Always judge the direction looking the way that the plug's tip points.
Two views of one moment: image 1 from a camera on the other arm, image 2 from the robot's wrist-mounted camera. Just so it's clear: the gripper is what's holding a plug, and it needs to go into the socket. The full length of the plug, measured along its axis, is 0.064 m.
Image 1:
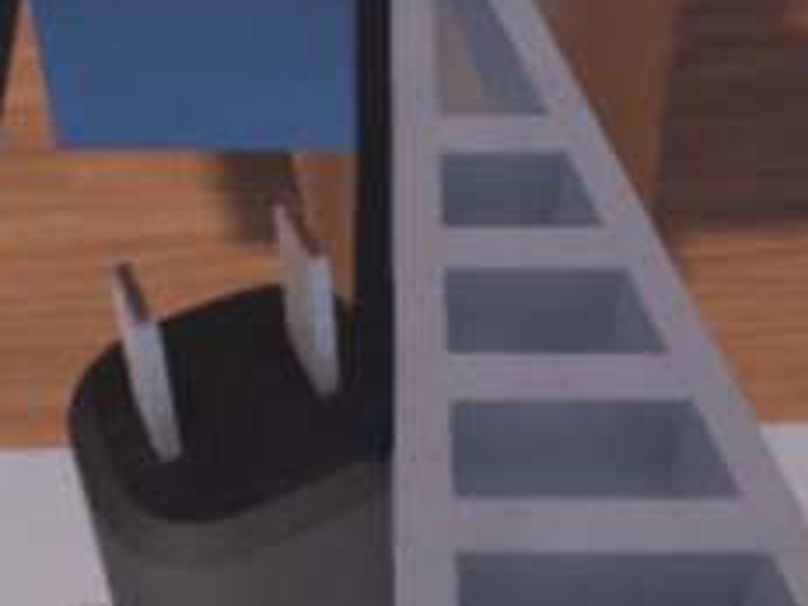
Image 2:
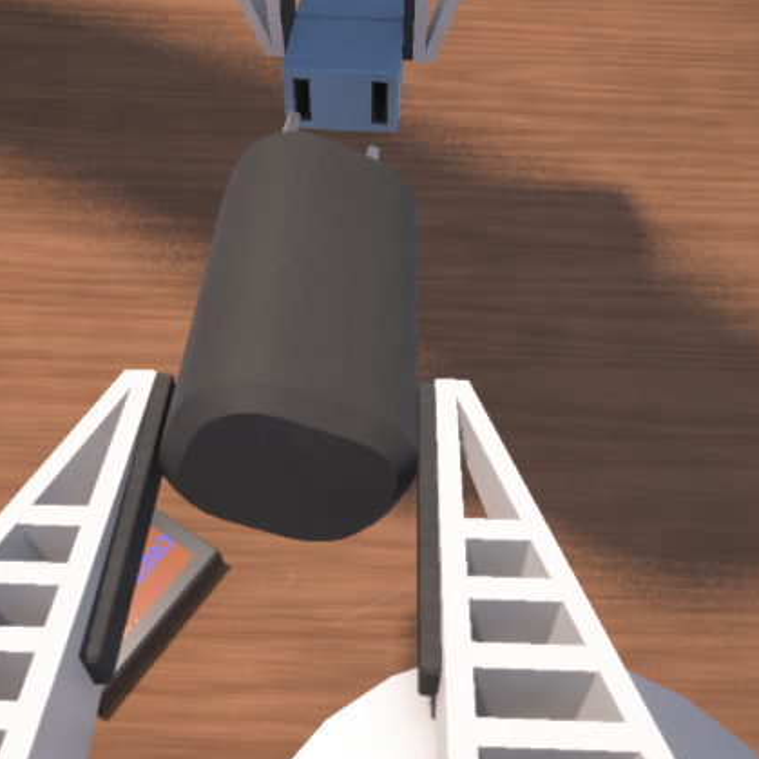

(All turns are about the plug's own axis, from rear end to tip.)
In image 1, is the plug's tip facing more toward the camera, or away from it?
Toward
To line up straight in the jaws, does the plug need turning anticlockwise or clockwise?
Anticlockwise
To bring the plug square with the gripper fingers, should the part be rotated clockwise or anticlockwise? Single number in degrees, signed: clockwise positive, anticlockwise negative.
-24
